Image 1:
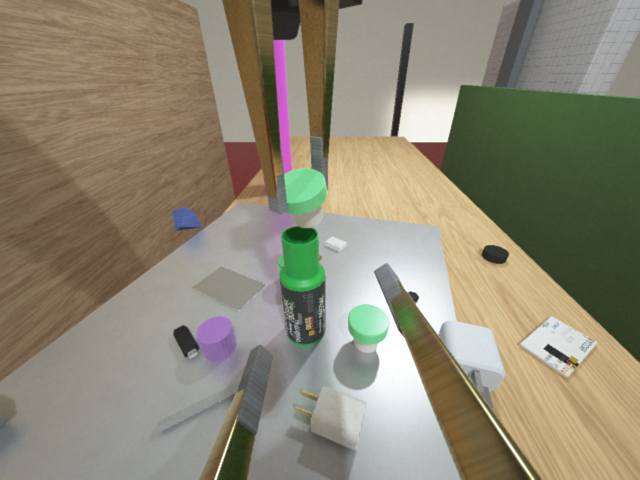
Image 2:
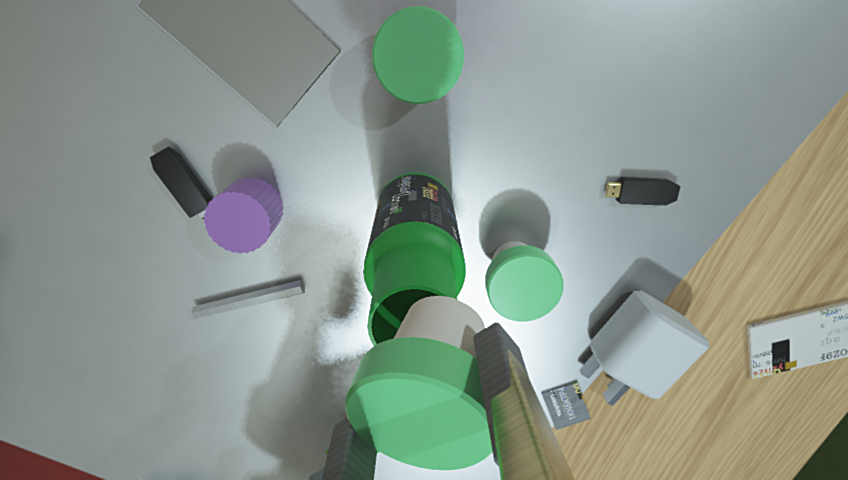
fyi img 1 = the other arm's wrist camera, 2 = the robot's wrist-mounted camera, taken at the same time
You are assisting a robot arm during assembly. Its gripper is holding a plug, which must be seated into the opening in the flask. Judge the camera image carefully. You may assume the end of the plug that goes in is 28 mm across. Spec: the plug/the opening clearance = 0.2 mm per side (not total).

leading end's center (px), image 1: [308, 217]
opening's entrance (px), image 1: [299, 234]
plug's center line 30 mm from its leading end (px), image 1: [300, 189]
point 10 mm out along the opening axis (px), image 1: [299, 224]
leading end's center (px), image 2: [445, 326]
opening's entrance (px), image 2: [414, 327]
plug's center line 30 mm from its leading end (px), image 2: [422, 410]
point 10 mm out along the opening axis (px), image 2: [414, 344]
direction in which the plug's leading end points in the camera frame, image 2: [0.23, -0.59, 0.78]
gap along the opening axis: 11.1 mm
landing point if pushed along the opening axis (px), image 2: [443, 307]
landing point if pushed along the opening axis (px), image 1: [309, 228]

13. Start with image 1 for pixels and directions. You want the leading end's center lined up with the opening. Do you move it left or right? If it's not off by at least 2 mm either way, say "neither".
left

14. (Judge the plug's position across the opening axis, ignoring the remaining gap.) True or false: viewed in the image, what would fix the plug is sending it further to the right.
False

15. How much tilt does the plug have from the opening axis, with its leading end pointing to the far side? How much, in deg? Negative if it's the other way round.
17

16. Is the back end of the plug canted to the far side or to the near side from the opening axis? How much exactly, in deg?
near side, 17°

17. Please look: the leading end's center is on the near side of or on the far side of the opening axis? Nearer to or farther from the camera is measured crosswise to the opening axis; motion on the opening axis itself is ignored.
far side

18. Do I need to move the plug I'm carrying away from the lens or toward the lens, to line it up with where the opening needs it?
I need to move it toward the lens.

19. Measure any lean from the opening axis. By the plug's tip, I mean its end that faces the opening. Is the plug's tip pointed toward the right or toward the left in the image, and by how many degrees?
Toward the right, 11°

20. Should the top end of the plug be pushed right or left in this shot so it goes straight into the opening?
Right.
